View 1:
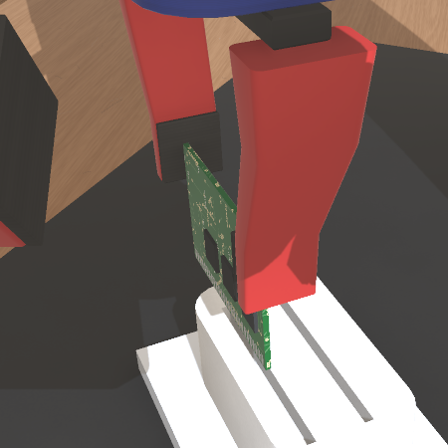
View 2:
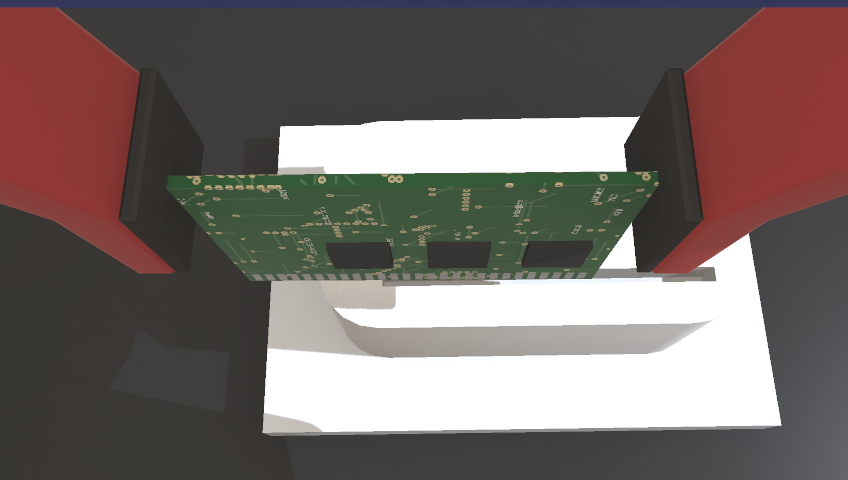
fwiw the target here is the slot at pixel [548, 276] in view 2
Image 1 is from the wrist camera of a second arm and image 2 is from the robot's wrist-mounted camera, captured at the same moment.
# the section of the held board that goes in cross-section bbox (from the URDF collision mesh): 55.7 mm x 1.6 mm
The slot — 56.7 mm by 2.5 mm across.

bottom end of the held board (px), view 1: [229, 307]
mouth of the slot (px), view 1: [264, 368]
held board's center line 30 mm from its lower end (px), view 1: [222, 217]
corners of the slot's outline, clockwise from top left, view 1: [221, 308], [229, 305], [316, 441], [307, 445]
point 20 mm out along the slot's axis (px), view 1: [261, 309]
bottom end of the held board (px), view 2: [420, 275]
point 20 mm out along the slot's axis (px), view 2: [569, 237]
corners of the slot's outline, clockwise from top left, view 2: [382, 272], [714, 266], [716, 281], [382, 286]
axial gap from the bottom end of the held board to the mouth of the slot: 4.8 mm
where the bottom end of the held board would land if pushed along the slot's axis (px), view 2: [420, 283]
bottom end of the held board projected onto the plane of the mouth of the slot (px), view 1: [230, 320]

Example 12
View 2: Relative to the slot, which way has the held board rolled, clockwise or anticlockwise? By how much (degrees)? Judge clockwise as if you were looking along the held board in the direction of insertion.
clockwise, 0.8°

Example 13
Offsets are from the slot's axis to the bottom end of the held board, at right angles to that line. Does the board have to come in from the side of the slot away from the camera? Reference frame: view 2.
No

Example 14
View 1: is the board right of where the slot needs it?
no

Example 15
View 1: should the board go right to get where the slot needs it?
yes
